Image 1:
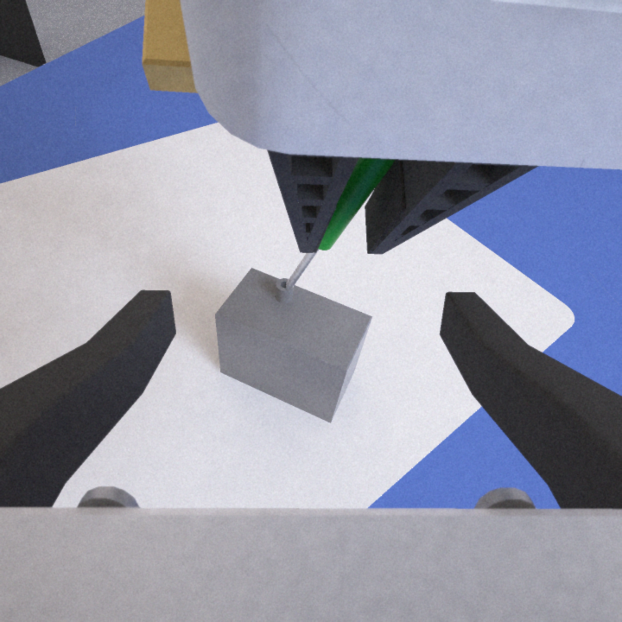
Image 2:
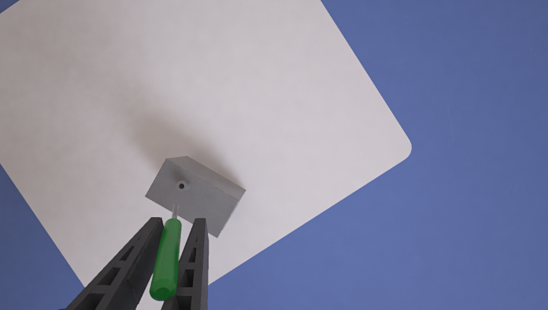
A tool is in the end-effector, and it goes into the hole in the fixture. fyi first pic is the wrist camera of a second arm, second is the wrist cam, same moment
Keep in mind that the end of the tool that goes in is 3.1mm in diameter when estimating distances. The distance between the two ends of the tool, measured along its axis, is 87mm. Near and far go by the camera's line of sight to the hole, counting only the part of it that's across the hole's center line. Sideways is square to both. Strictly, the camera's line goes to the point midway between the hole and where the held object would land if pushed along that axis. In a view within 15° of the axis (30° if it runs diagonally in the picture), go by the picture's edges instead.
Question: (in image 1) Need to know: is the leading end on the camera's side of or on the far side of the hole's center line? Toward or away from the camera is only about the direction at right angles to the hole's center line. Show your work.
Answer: Image 1: leading end at (286, 290), hole at (284, 284)
Image 2: leading end at (176, 203), hole at (181, 186)
Let g be the gap along the axis, d the offset away from image 1's camera, and s the offset to the right in image 1
s ≈ 0.6 mm
In image 1 it looks -2.1 mm out along the axis: 0.68 g + 0.74 d = -2.1
In image 2 it looks 7.1 mm out along the axis: 0.35 g - 0.48 d - 0.8 s = 7.1
Solving: g = 7.9 mm, d = -10.1 mm
Answer: camera's side
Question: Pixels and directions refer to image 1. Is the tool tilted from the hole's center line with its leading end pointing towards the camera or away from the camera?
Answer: away
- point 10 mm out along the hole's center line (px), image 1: (286, 267)
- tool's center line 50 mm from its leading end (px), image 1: (344, 205)
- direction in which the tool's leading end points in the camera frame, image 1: [-0.39, 0.48, 0.79]
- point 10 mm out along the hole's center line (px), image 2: (176, 188)
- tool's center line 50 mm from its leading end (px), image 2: (170, 241)
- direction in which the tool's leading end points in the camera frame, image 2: [-0.27, -0.20, 0.94]
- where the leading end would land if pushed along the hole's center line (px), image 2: (180, 201)
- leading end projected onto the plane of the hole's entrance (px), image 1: (284, 303)
